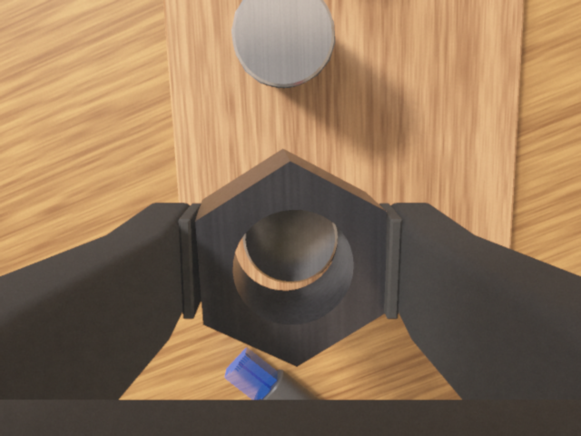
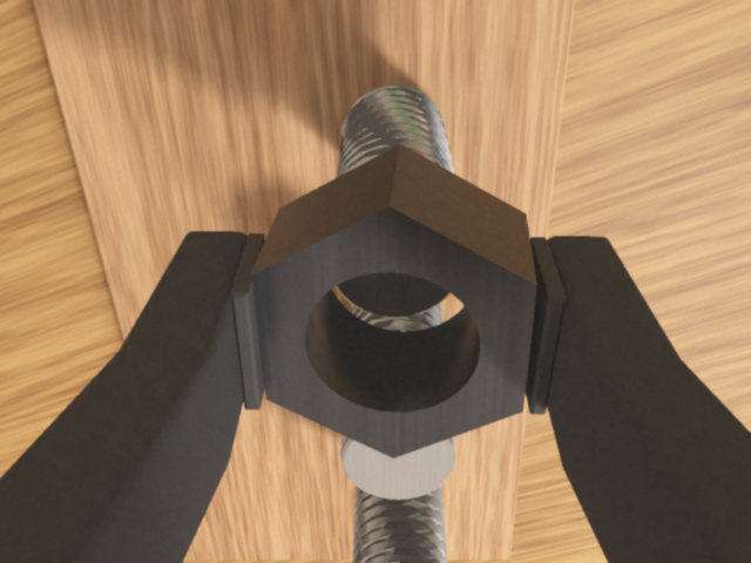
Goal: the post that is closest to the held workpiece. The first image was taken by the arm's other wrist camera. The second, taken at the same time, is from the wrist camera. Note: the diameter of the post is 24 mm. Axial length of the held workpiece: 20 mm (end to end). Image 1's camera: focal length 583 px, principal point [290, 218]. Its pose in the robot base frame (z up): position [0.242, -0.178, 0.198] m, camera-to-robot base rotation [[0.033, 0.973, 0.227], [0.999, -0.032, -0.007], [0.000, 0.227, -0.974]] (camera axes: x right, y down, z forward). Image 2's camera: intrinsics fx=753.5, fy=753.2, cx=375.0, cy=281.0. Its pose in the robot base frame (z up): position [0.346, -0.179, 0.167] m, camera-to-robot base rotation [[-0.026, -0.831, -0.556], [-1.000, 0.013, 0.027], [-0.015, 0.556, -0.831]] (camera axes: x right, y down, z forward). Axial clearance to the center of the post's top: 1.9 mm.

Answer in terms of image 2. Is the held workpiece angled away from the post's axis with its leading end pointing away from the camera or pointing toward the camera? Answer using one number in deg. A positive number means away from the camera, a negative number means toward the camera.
0.9

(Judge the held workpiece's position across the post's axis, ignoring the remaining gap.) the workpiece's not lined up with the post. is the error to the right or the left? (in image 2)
to the right

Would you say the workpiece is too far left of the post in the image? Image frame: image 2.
No

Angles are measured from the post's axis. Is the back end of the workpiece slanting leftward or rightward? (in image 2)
It slants leftward.

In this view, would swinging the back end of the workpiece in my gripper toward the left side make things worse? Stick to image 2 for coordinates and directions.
Yes
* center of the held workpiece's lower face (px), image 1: [286, 241]
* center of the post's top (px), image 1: [290, 238]
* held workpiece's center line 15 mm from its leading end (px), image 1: [291, 260]
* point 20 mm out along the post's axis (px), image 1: [290, 264]
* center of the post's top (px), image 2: [395, 264]
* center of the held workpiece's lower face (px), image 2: [401, 270]
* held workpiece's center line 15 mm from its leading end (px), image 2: [394, 324]
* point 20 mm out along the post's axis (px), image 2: [396, 338]
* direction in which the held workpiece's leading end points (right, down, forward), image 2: [0.10, -0.54, 0.83]
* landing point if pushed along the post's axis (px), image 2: [401, 264]
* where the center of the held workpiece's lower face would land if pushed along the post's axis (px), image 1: [286, 239]

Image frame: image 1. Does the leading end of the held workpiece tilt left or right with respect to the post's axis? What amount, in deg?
4.8° left

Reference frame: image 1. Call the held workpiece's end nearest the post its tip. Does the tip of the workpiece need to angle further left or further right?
Further right
